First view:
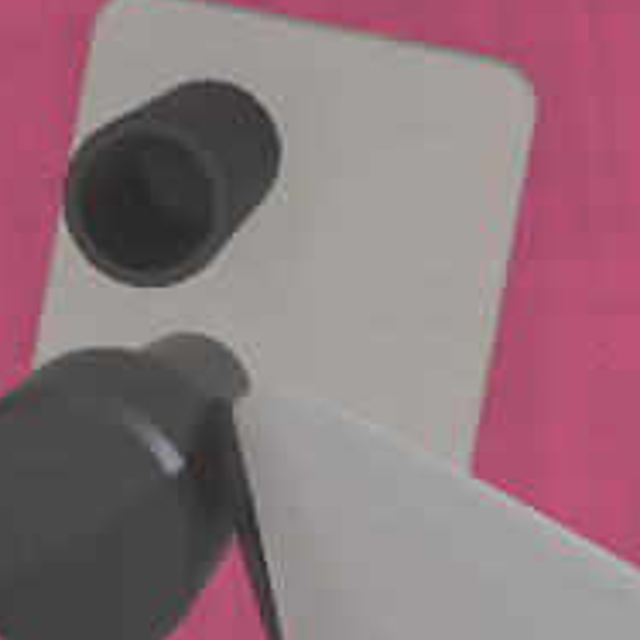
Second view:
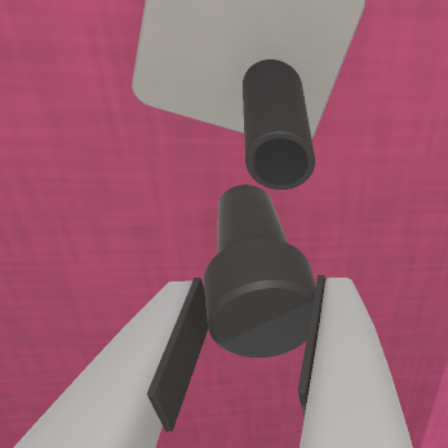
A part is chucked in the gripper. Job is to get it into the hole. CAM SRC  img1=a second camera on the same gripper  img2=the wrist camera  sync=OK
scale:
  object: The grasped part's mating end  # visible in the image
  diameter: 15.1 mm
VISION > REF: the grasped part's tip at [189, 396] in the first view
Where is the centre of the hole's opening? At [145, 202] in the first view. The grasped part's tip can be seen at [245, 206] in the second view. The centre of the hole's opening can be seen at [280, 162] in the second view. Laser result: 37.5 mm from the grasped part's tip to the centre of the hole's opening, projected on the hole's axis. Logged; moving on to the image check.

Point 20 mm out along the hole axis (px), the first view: [108, 232]
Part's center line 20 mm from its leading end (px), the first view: [128, 462]
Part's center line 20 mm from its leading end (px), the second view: [256, 265]
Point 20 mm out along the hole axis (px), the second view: [285, 205]
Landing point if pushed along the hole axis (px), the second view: [242, 120]
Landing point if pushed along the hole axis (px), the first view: [247, 310]

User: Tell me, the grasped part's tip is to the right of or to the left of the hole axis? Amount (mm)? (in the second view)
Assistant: 10 mm left

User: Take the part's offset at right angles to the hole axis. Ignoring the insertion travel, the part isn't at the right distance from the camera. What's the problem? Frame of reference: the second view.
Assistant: It's too close to the camera.

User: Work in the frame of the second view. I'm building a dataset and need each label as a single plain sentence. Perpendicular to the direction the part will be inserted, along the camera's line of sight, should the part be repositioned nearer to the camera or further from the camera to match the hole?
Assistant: It should be repositioned further from the camera.
